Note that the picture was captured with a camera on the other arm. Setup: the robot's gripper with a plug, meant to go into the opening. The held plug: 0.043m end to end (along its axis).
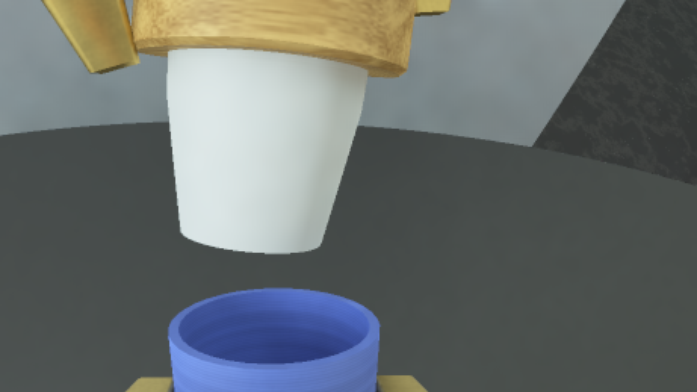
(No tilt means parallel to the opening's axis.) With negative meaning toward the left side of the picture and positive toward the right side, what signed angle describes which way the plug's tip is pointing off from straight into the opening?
-7°
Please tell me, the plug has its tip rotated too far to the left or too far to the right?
Too far to the left.
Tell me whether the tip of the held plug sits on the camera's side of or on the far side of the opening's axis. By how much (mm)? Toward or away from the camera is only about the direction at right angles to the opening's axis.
Far side, 7.4 mm
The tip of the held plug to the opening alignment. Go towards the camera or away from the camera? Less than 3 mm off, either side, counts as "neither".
Towards
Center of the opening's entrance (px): (273, 321)
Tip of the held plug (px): (251, 233)
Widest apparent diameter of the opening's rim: 191 px
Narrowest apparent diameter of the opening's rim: 73 px
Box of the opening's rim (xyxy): [178, 291, 369, 363]
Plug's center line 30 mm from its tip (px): (270, 43)
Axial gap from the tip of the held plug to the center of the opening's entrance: 12.2 mm
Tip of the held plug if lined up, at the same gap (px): (272, 244)
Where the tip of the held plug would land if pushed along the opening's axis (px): (253, 305)
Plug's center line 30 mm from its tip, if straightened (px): (243, 42)
